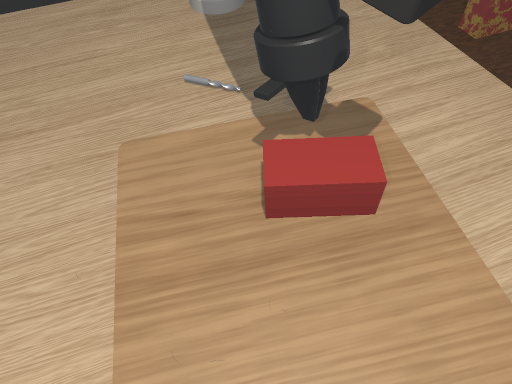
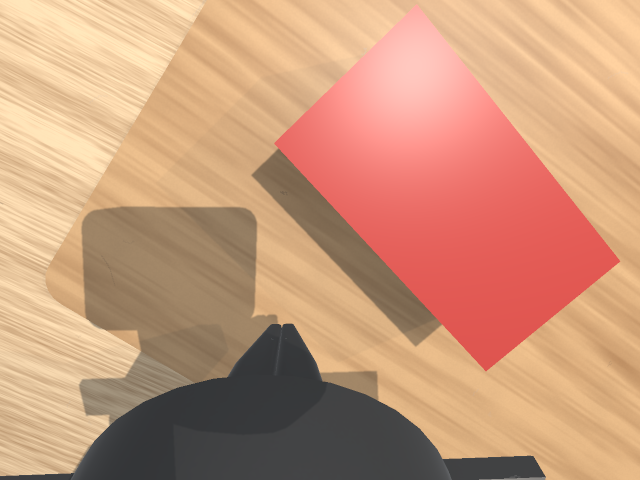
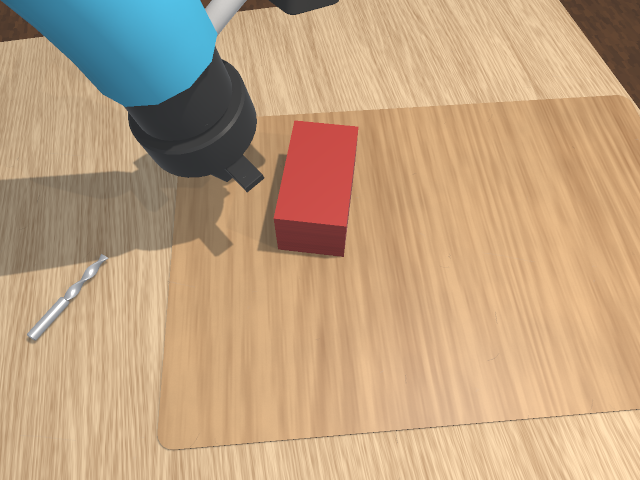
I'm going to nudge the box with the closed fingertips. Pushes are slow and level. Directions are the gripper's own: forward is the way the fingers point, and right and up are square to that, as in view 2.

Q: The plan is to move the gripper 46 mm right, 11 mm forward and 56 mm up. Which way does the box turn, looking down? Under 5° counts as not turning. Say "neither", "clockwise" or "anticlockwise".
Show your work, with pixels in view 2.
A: The push goes from (282, 338) to (417, 170).
In view 2, it goes mostly up.
The center of mass is at (431, 197). Projected to the push's height, it's at (436, 199).
The push's line passes left of the center of mass.
Pushing up, left of the center of mass, turns it clockwise.
Answer: clockwise

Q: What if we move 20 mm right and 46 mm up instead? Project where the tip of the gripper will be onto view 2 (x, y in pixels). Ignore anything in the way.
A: (342, 211)
